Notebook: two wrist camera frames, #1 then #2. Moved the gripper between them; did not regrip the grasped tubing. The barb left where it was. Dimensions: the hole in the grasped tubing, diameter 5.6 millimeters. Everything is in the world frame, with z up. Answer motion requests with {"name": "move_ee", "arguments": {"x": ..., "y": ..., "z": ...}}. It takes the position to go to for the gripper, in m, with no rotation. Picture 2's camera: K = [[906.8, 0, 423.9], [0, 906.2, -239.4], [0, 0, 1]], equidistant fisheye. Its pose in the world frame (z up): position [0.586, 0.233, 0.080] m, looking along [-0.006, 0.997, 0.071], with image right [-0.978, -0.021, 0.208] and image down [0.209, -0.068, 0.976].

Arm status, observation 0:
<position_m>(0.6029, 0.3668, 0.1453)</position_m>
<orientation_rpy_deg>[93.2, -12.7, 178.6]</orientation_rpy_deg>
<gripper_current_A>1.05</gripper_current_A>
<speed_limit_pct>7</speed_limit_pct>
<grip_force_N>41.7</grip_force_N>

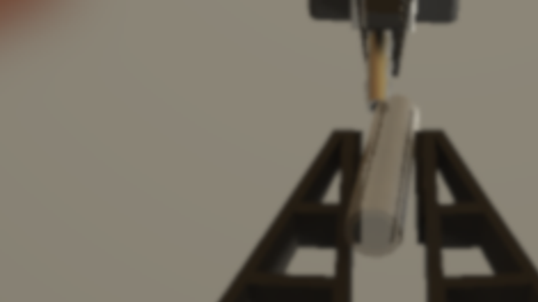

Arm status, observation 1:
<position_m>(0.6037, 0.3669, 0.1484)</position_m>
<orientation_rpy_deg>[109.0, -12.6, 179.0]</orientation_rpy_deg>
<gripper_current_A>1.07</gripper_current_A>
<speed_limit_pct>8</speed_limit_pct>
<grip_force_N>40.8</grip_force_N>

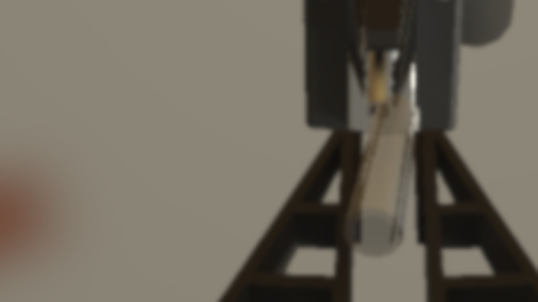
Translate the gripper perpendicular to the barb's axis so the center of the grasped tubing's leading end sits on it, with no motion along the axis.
{"name": "move_ee", "arguments": {"x": 0.6069, "y": 0.3668, "z": 0.1474}}
